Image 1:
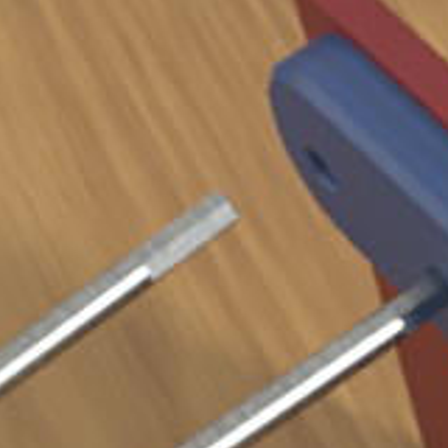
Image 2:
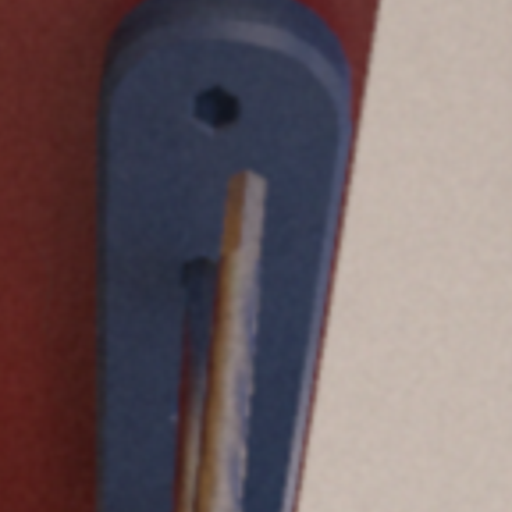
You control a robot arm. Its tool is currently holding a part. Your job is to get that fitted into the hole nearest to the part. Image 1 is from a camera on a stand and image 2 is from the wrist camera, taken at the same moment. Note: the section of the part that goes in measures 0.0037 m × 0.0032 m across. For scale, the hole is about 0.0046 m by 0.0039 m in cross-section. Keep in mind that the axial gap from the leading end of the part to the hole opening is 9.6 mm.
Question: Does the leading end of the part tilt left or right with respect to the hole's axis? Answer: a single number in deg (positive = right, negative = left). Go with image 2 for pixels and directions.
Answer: 3
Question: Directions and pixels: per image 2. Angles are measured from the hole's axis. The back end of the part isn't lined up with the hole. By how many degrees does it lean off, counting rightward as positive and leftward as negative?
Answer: -3°
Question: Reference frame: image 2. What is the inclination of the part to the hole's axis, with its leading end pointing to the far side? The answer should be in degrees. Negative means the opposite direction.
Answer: -2
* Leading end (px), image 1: (228, 204)
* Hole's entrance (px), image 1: (320, 168)
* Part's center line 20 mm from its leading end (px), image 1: (51, 335)
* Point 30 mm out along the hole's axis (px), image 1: (49, 348)
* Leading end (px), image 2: (246, 185)
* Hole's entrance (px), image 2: (215, 110)
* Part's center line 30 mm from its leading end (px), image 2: (221, 449)
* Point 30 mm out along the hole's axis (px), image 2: (204, 350)
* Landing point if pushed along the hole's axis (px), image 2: (248, 114)
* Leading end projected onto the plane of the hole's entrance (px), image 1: (314, 147)
